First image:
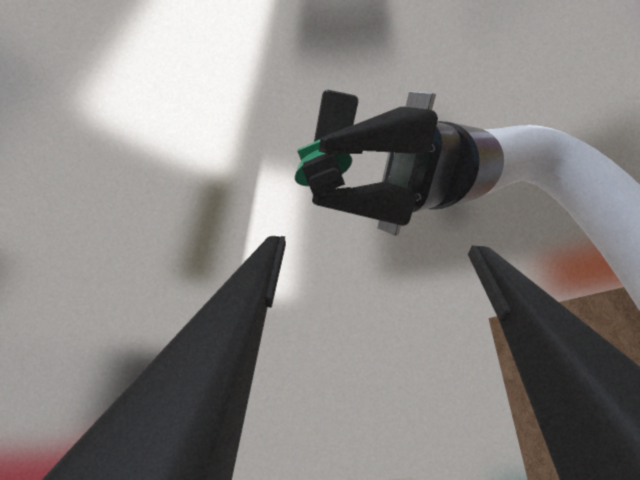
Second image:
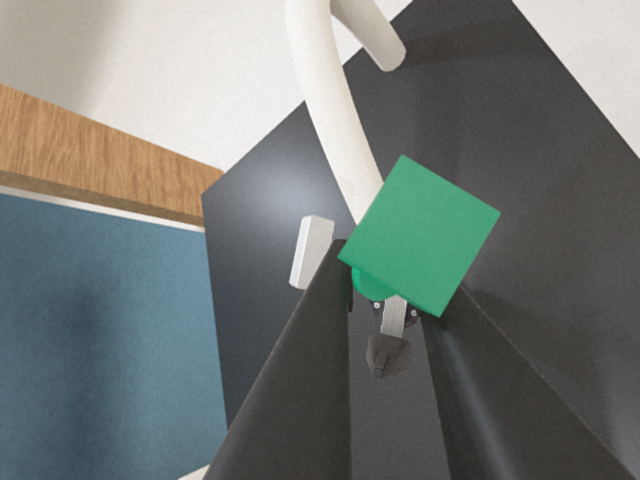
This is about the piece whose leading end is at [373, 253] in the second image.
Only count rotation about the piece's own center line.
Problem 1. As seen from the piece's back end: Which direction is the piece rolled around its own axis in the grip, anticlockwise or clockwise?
Clockwise
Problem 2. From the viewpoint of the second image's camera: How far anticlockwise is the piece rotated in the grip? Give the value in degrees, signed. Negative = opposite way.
-29
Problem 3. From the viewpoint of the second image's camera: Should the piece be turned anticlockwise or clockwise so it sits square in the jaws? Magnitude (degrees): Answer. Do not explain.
29° anticlockwise
